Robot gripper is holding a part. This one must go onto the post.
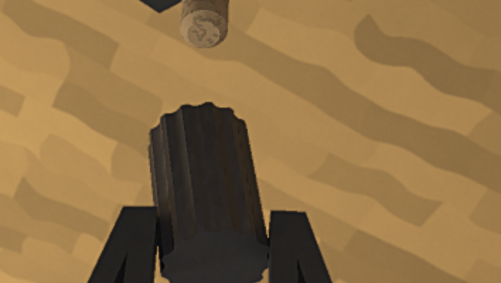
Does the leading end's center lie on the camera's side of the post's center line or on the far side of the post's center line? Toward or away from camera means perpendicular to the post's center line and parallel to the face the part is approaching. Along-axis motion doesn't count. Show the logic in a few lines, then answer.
Leading end at (197, 139), post at (203, 34)
Gap along the axis ≈ 15.3 mm
Pushed straight on, it lands at (202, 67)
Its miss has a component of 33.1 px away from the camera
Scale that way ≈ 5.26 px/mm
Offset = 33.1 / 5.26 = 6.3 mm
=> far side
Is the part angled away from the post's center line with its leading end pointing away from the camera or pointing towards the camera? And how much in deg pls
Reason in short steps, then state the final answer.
If it were straight, the part would be seen about 45° from end-on
It's seen about 45° from end-on
Its tail end leans 45 - 45 = 0°
=> 0 degrees
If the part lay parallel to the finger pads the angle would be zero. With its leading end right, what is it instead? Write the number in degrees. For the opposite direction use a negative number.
-8
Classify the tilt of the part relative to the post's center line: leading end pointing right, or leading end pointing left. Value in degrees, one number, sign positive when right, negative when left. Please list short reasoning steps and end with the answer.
Leading end at (197, 139)
20 mm back along its center line: (213, 248)
If it were straight, that would be at (191, 249)
The difference has a component of 22.1 px right
At about 7.74 px/mm, that's 22.1 / 7.74 = 2.9 mm
Its tail end leans asin(2.9 / 20) = 8° that way, so its leading end points left
=> -8
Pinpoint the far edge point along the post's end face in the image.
(202, 47)
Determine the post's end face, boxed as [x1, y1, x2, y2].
[187, 21, 219, 47]
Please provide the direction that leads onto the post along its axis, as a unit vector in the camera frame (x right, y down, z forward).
[0.09, -0.79, 0.61]
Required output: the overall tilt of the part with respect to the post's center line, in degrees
8
